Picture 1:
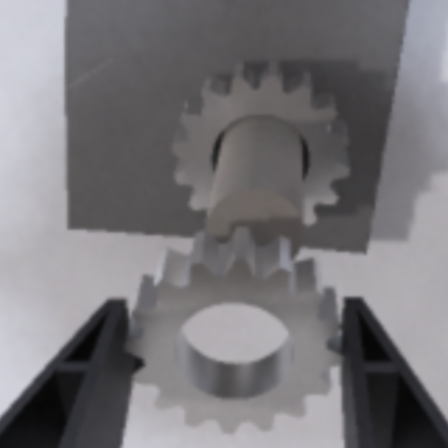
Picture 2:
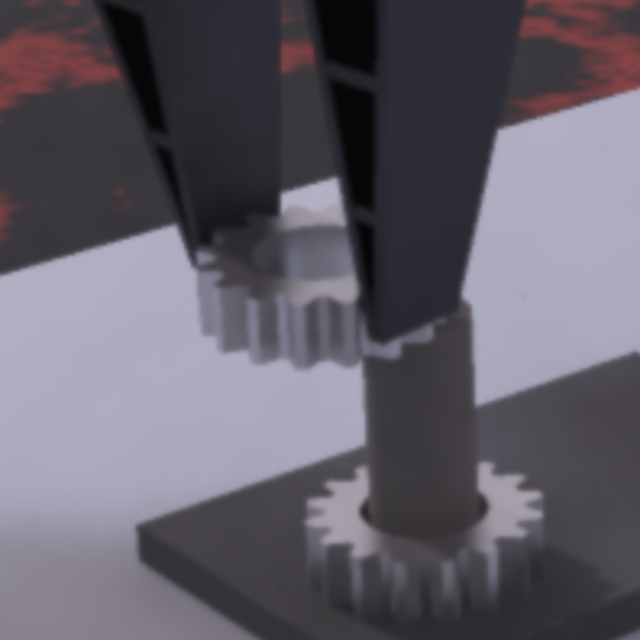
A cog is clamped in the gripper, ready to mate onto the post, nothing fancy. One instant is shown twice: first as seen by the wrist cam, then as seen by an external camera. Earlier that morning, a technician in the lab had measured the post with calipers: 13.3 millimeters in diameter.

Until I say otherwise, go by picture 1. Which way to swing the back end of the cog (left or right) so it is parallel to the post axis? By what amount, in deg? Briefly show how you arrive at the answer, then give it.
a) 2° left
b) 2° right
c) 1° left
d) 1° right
Leading end at (235, 318)
10 mm back along its center line: (233, 362)
If it were straight, that would be at (231, 361)
The difference has a component of 2.1 px right
At about 7.76 px/mm, that's 2.1 / 7.76 = 0.3 mm
Its back end leans asin(0.3 / 10) = 2° that way, so its leading end points left
Answer: a
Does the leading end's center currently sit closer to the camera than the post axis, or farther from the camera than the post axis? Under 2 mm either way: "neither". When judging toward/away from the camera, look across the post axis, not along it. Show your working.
Picture 1: leading end at (235, 318), post at (254, 233)
Picture 2: leading end at (323, 316), post at (416, 312)
Let g be the gap along the axis, d the offset away from picture 1's camera, and s the offset to the right in picture 1
s ≈ -1.4 mm
In picture 1 it looks 11.9 mm out along the axis: 0.47 g + 0.88 d + 0.01 s = 11.9
In picture 2 it looks 0.0 mm out along the axis: 0.92 g - 0.23 d - 0.32 s = 0.0
Solving: g = 2.6 mm, d = 12.2 mm
Answer: farther
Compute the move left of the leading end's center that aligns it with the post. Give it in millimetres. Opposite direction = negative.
-1.4
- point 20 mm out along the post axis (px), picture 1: (247, 315)
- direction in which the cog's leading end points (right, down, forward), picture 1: [-0.03, -0.61, 0.79]
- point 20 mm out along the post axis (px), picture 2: (409, 153)
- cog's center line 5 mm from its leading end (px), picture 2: (321, 277)
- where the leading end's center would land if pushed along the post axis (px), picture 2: (324, 336)
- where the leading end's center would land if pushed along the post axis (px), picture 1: (236, 308)
